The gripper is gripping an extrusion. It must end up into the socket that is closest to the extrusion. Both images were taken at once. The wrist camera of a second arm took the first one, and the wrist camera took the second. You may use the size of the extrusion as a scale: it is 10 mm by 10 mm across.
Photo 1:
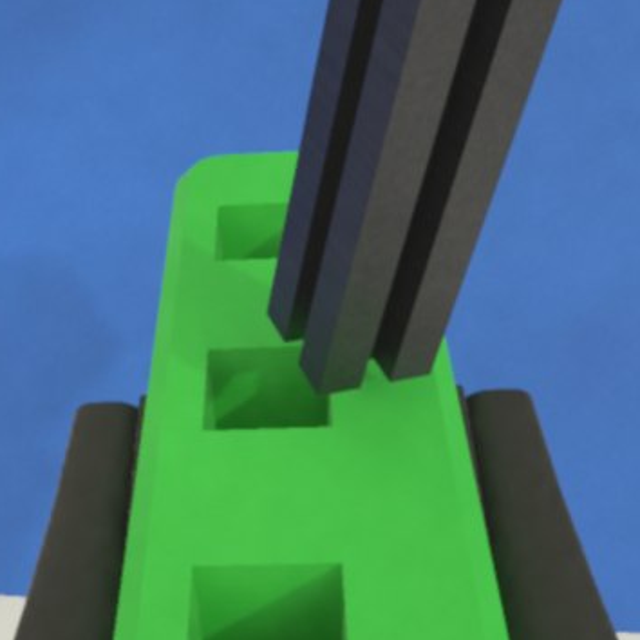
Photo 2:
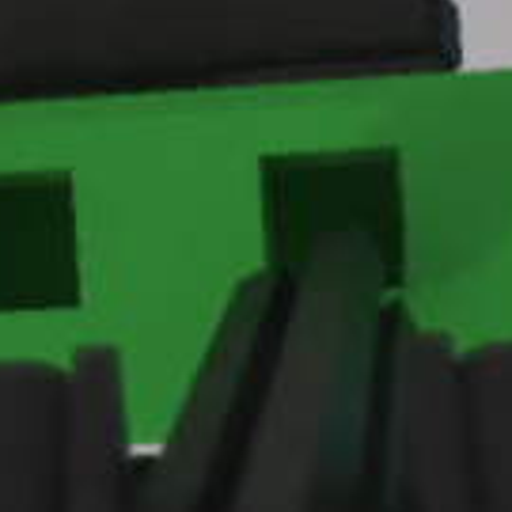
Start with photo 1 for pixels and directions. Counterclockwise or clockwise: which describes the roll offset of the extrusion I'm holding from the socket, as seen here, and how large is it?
Counterclockwise, 23.6°.
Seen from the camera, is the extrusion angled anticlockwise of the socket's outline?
Yes
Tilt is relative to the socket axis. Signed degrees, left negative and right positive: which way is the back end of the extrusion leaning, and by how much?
+11.4°
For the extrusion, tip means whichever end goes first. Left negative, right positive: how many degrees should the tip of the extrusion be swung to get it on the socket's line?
11.4°
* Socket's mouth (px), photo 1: (267, 386)
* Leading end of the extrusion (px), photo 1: (346, 343)
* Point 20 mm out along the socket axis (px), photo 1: (254, 175)
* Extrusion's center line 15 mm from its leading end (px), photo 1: (389, 185)
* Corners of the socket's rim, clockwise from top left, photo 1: (207, 349), (327, 345), (333, 426), (201, 430)
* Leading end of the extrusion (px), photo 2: (330, 311)
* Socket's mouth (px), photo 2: (333, 221)
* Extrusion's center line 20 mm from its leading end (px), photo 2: (316, 375)
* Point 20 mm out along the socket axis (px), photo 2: (330, 210)
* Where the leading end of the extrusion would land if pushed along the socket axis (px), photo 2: (331, 310)
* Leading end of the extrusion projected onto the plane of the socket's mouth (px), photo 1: (346, 387)
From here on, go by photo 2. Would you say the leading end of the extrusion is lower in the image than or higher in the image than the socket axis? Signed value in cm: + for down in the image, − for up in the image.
0.67
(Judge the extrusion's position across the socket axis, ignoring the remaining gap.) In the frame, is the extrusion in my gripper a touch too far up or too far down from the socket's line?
down
